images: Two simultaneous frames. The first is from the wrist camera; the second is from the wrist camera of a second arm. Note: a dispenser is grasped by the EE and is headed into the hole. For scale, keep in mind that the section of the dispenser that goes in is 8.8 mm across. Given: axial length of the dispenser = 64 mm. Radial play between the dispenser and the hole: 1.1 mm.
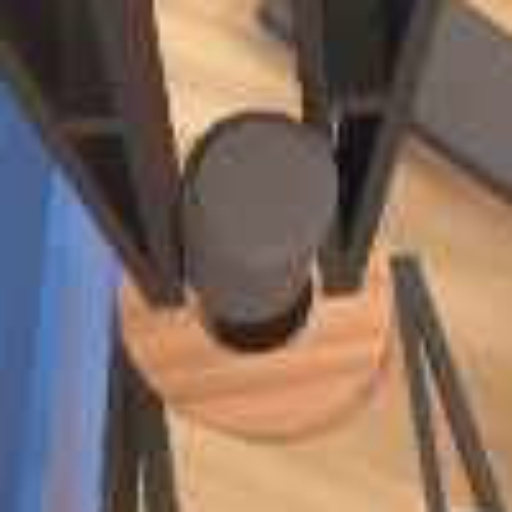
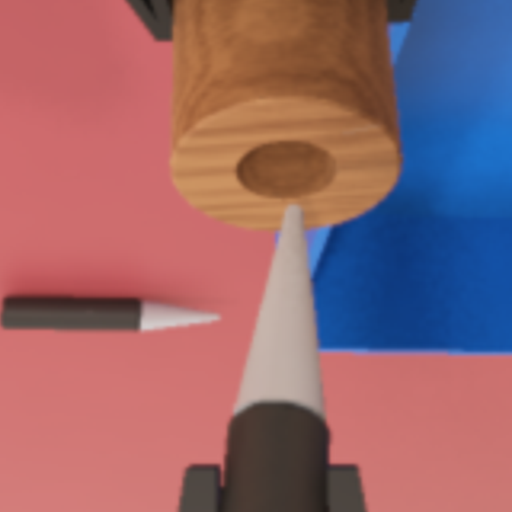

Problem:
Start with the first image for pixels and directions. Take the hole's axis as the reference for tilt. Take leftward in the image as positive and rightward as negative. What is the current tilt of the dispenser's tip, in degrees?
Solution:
6°
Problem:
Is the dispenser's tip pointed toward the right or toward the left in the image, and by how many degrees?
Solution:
Toward the left, 6°
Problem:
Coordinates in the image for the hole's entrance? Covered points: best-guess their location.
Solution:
(252, 293)
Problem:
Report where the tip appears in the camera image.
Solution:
(240, 291)
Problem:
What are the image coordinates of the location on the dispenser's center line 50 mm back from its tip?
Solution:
(254, 215)
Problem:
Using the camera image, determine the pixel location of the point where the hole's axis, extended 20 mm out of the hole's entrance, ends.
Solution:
(233, 269)
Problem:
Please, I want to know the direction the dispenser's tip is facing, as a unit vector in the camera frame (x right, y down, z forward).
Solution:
[0.00, 0.18, 0.98]
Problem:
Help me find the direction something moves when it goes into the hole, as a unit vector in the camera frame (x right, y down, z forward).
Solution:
[0.09, 0.17, 0.98]
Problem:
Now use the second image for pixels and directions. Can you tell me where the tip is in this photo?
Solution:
(294, 209)
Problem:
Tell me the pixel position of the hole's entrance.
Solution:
(286, 170)
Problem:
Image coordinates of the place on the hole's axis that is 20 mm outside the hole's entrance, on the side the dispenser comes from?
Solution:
(293, 341)
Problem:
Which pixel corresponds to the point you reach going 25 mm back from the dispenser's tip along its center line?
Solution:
(278, 439)
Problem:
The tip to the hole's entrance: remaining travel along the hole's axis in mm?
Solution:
5.1 mm
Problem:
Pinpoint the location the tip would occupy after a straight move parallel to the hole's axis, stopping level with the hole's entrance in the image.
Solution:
(292, 169)
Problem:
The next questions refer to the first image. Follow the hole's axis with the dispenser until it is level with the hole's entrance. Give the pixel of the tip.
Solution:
(244, 296)
